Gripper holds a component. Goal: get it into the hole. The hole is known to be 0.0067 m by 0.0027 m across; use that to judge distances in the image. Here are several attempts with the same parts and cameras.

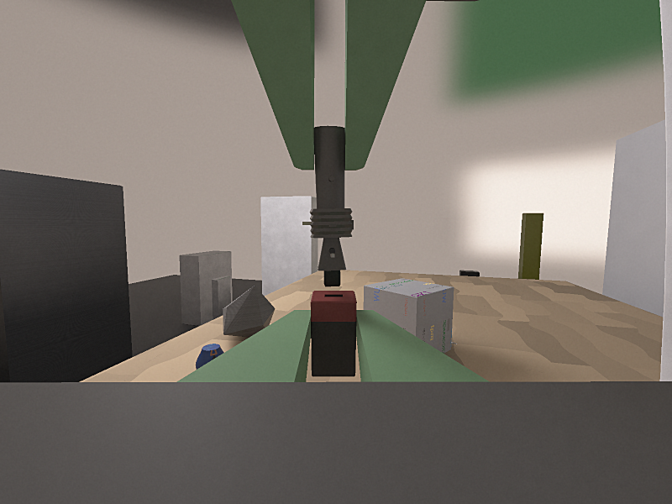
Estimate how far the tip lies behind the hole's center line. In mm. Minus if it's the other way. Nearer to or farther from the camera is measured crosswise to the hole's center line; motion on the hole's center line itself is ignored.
5.4

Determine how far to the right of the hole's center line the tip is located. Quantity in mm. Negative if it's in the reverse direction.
-0.5

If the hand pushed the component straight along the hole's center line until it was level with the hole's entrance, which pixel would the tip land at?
(332, 290)

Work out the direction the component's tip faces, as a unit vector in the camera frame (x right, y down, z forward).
[0.02, 0.99, 0.14]

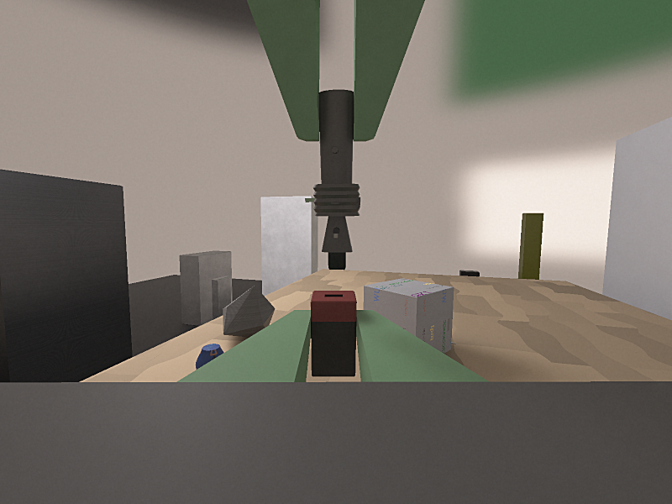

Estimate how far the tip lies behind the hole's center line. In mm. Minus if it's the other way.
-1.5

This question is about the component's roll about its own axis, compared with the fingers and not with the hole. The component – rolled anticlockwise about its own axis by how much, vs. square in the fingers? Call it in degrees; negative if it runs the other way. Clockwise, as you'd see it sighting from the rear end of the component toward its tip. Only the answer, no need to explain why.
-5

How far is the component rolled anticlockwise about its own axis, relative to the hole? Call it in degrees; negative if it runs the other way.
-7

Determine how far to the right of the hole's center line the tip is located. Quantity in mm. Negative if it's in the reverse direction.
1.3

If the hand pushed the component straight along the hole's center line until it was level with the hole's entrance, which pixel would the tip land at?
(337, 297)

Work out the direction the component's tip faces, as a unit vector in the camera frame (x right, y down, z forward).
[0.01, 0.98, 0.19]

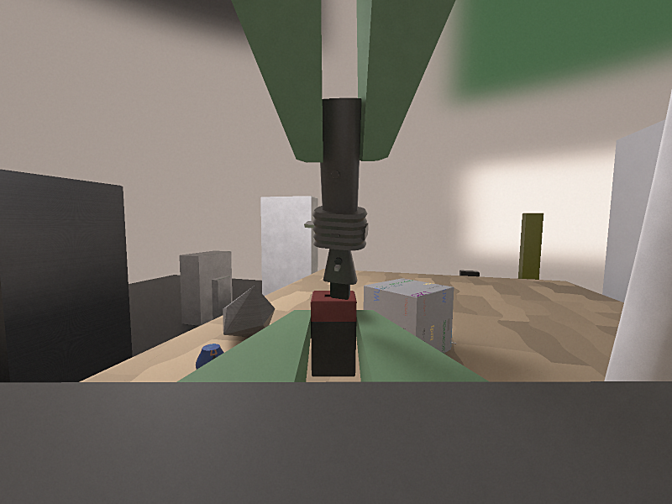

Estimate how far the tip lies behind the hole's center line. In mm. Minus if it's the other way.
-11.2

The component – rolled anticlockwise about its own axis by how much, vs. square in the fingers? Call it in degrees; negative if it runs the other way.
-23

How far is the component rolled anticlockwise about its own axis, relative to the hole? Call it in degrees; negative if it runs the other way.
-15

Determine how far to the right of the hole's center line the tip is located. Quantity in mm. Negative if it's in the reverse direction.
2.3

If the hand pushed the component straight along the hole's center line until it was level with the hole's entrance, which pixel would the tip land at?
(340, 307)

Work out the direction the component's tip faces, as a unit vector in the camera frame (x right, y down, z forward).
[0.01, 0.92, 0.38]

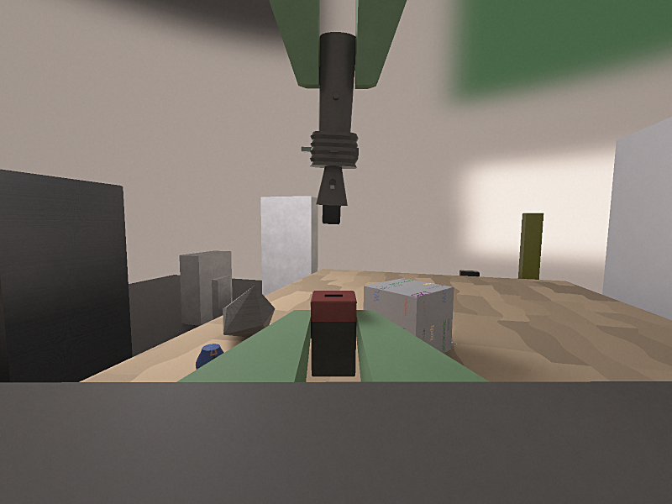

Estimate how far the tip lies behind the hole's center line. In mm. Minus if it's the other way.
-1.0

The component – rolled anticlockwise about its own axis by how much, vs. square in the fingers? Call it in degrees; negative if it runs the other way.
0

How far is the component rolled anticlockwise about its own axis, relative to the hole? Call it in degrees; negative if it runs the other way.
0

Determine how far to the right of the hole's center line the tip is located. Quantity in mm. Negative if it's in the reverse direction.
-1.0

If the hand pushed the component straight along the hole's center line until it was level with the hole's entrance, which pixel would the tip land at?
(331, 296)

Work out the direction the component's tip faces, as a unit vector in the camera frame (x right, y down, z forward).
[-0.04, 0.98, 0.19]

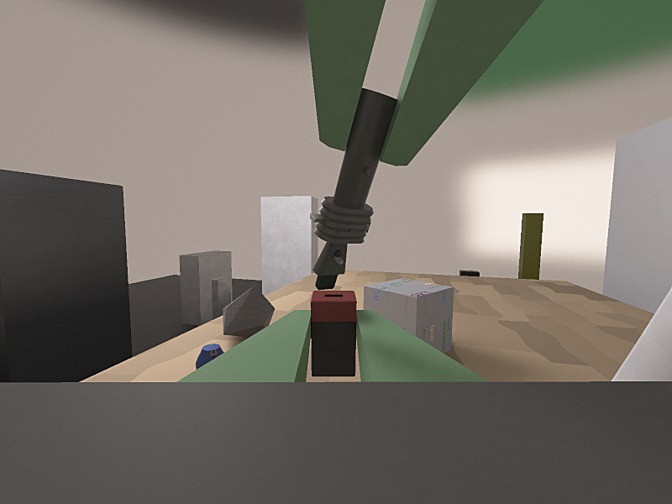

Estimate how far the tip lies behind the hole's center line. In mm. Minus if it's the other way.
-10.5

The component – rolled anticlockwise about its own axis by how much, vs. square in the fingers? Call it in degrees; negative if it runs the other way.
32

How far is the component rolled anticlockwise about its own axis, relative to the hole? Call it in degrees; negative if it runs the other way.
32

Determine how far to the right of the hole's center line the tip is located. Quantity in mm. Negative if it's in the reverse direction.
-3.3

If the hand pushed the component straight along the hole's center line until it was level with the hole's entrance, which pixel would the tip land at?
(324, 306)

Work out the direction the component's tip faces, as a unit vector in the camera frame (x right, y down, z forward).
[-0.26, 0.87, 0.41]

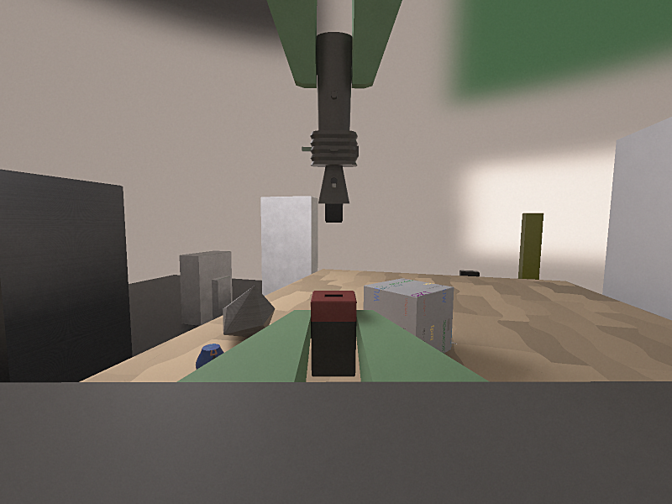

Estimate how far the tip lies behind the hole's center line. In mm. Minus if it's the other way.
0.0

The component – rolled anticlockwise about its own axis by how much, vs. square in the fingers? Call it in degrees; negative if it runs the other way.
0

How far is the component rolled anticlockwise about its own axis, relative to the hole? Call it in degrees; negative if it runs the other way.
0

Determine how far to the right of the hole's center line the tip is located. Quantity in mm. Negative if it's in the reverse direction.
0.0

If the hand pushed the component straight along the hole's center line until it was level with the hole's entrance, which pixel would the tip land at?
(333, 295)

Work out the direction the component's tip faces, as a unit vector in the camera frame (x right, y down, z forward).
[0.00, 0.98, 0.19]

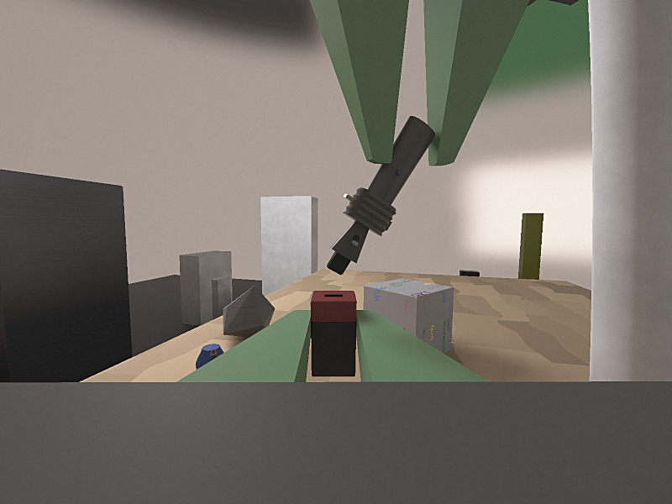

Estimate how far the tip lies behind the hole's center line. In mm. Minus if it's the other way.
-2.6

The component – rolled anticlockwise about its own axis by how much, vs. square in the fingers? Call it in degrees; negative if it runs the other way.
-1

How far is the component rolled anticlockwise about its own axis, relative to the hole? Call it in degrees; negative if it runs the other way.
15

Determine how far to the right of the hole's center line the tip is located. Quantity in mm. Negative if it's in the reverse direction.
0.0

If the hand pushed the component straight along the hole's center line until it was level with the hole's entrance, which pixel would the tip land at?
(333, 298)

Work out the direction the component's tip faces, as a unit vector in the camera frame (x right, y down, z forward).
[-0.52, 0.85, 0.07]

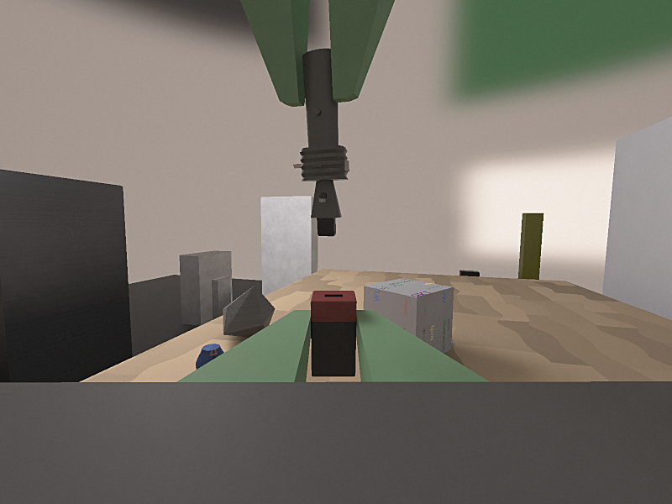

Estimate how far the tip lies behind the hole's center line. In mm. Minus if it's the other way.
-0.2

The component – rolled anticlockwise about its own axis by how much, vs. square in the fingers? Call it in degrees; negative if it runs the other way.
0

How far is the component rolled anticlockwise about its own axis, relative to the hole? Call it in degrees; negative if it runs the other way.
-18

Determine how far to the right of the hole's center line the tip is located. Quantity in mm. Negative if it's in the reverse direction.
-2.4

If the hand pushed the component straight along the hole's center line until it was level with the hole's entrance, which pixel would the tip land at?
(327, 295)

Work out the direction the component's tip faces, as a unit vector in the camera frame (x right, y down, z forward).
[0.03, 0.98, 0.19]
